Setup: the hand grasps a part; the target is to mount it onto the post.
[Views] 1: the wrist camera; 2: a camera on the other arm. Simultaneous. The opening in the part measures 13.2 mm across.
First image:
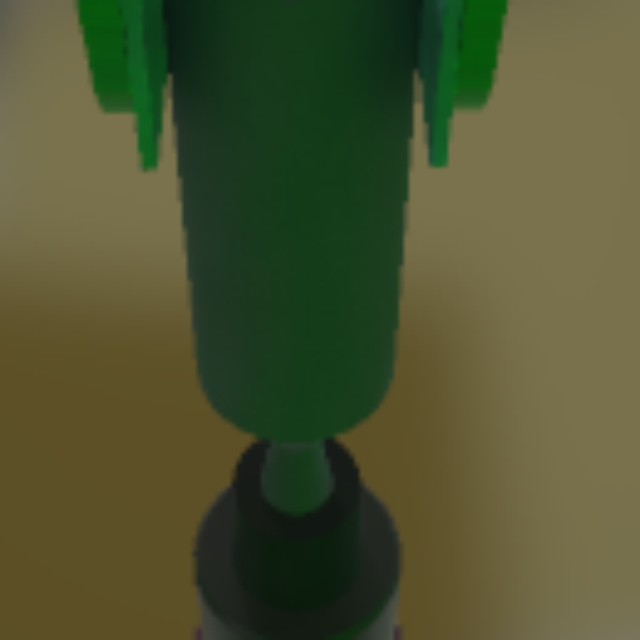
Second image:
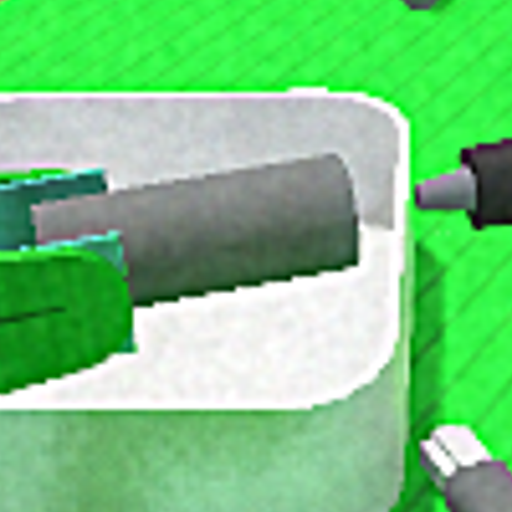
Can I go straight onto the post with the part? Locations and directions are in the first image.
Yes. It's lined up and straight, so slide it straight on.

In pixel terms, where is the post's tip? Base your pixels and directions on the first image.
(296,432)

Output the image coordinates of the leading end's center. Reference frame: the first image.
(295,361)

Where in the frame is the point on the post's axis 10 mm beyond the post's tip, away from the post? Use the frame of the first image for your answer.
(295,360)

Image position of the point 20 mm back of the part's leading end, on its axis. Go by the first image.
(293,182)

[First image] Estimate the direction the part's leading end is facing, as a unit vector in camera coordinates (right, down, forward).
[0.01, 0.73, 0.69]

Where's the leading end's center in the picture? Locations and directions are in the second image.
(346,210)

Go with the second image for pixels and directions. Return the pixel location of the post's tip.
(416,198)

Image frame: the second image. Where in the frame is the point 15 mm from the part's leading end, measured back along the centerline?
(236,230)

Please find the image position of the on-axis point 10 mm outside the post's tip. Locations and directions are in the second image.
(345,210)

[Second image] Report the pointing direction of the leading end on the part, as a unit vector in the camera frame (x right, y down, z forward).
[0.92, -0.17, 0.36]

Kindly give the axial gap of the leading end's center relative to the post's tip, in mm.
9.8

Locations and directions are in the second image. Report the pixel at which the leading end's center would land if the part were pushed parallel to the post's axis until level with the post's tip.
(416,198)

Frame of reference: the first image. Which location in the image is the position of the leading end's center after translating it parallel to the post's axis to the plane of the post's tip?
(296,432)
